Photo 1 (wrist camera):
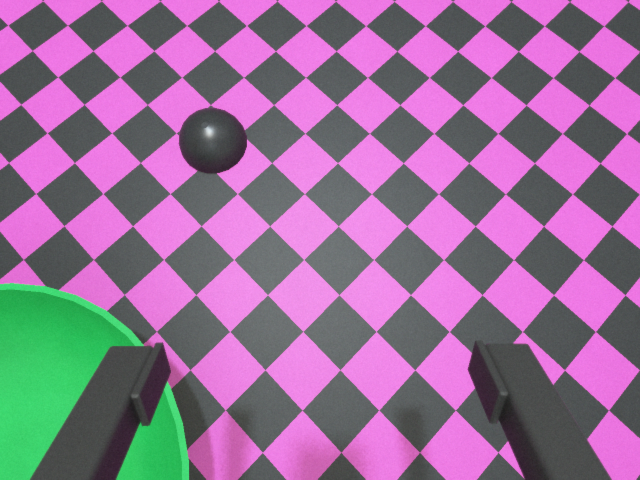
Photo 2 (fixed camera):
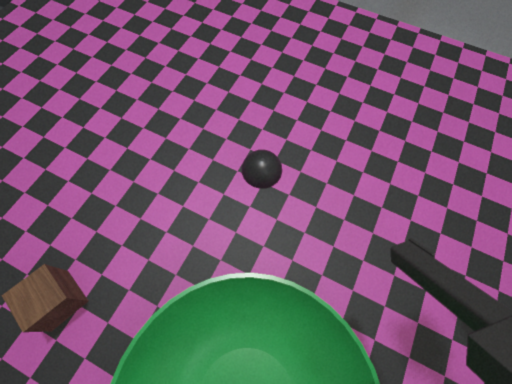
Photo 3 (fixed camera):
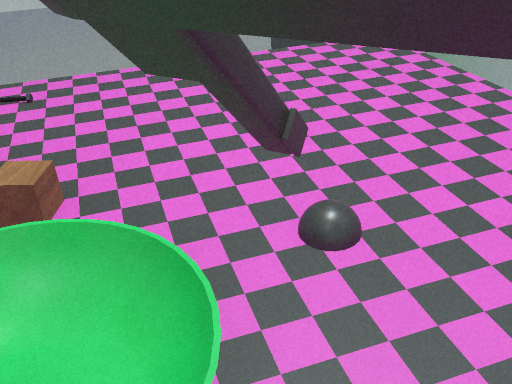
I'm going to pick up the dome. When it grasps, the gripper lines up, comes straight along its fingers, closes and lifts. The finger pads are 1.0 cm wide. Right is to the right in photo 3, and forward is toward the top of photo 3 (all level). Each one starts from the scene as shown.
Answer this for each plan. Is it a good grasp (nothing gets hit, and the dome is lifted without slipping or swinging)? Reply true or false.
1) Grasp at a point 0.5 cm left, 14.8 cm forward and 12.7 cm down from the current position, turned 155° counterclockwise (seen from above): true
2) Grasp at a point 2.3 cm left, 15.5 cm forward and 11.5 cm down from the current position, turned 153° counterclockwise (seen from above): false
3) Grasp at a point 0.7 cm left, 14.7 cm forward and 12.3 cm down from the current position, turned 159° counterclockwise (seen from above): true
